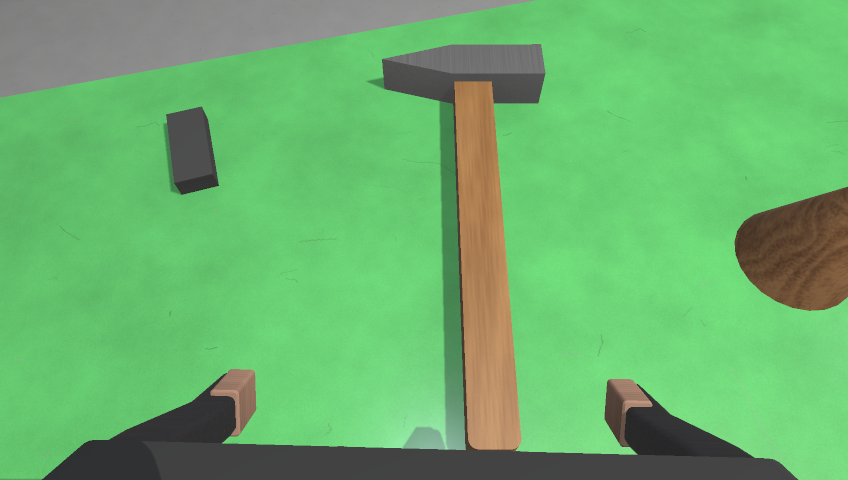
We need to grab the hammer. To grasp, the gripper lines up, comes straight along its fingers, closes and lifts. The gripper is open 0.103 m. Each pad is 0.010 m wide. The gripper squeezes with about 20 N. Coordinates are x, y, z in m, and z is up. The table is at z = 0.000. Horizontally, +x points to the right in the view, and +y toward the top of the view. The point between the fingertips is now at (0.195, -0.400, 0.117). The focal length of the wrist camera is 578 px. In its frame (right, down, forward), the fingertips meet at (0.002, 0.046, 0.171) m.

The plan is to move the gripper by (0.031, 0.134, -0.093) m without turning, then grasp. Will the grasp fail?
Yes.

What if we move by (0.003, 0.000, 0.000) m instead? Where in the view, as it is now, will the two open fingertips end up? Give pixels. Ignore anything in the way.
(267, 390) and (616, 399)

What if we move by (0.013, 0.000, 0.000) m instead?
(298, 390) and (648, 399)

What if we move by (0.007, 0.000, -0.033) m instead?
(300, 417) and (599, 425)

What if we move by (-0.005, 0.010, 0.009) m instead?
(236, 348) and (590, 357)

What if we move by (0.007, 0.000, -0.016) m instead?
(290, 404) and (613, 412)

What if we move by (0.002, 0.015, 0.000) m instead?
(268, 343) and (603, 351)

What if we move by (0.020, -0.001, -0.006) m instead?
(327, 398) and (666, 407)
